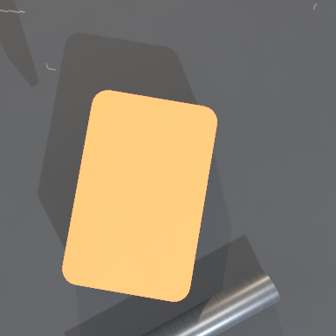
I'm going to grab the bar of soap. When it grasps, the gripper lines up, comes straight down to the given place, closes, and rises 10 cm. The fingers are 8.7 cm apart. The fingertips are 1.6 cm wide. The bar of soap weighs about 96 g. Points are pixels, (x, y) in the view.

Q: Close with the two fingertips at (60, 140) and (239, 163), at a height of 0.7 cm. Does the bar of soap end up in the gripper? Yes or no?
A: Yes
